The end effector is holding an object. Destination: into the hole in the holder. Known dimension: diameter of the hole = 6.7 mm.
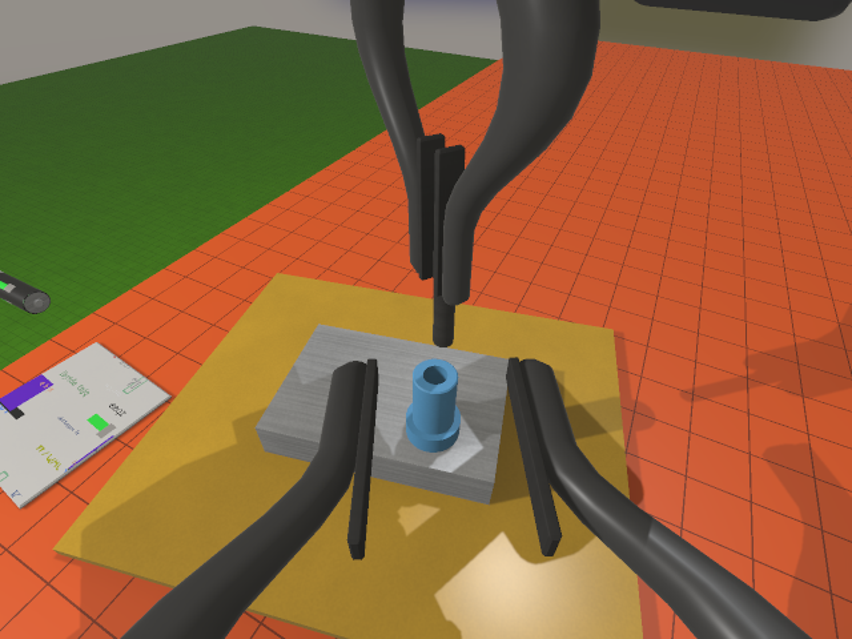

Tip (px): (443, 340)
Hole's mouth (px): (435, 374)
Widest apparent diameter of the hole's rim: 25 px
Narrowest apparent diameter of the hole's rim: 19 px
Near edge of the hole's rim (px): (434, 384)
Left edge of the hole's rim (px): (423, 374)
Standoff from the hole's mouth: 10 mm
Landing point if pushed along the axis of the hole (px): (441, 366)
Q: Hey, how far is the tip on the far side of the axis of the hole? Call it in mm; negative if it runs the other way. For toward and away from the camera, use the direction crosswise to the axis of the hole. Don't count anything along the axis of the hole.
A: +3
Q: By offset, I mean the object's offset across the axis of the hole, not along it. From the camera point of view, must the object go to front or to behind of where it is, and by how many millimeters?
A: To front, 3 mm
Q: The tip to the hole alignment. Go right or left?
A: Left
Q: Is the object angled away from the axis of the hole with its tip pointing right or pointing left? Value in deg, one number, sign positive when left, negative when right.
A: -1
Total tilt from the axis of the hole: 3 degrees
